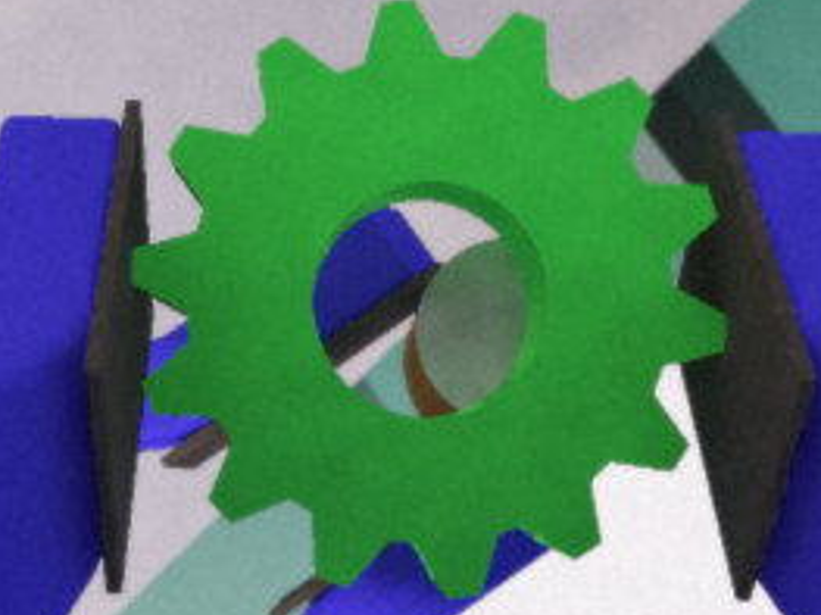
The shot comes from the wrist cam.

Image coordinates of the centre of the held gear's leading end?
(419, 310)

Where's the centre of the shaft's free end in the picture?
(509, 330)

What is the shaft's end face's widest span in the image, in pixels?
189 px

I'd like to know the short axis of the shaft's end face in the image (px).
186 px

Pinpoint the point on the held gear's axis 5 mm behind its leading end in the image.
(426, 303)

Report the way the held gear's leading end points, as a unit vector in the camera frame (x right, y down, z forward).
[-0.03, -0.01, 1.00]

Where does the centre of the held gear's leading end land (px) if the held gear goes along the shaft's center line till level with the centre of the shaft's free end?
(424, 319)

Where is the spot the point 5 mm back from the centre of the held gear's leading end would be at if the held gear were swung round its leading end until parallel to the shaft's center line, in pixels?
(416, 303)

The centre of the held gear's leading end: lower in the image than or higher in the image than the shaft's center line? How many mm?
Higher, 0.8 mm

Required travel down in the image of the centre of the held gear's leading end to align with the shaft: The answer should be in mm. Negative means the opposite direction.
0.8

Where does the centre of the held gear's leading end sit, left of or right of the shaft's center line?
Left

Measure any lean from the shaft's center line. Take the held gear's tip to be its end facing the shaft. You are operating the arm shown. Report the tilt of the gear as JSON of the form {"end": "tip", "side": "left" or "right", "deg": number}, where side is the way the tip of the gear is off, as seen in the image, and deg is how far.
{"end": "tip", "side": "left", "deg": 6}

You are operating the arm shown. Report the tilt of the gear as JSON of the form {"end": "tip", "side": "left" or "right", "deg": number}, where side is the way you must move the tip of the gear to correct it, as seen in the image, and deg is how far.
{"end": "tip", "side": "right", "deg": 6}
